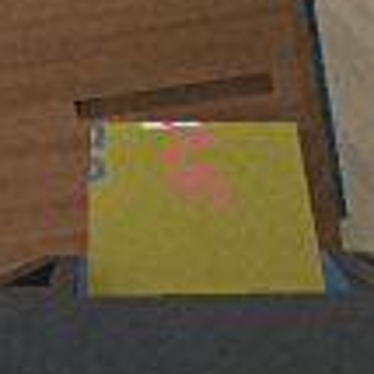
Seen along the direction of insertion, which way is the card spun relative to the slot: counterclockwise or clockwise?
It's spun clockwise.
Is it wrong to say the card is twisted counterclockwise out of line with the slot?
Yes
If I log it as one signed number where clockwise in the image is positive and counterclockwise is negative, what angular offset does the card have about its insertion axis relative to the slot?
12.6°
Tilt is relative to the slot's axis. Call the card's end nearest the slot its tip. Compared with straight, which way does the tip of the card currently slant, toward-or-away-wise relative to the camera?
Toward the camera
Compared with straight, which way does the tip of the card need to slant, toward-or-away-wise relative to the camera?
Away from the camera
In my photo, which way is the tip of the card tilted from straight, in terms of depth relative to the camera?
Toward the camera
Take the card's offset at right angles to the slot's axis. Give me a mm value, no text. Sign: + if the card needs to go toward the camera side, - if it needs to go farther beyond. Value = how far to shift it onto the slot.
-1.5
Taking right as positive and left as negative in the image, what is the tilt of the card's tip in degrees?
-3.0°
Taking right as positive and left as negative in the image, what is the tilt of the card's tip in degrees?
-3.0°
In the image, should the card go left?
Yes
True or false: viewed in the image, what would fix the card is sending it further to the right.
False
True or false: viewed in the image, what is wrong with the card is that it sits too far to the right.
True
